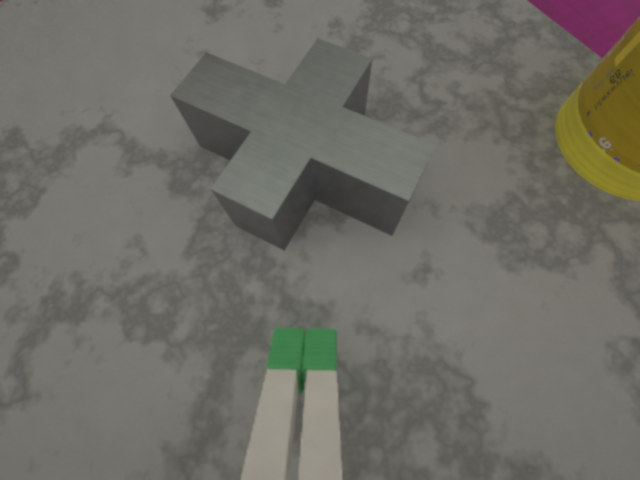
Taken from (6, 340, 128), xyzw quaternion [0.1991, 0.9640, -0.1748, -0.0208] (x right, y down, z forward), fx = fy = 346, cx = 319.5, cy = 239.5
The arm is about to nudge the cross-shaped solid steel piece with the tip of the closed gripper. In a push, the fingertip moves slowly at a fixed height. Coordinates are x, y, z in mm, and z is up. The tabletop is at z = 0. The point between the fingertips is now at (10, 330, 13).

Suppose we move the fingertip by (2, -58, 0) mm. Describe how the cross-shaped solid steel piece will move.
It slides, and turns clockwise by about 20° (seen from above).
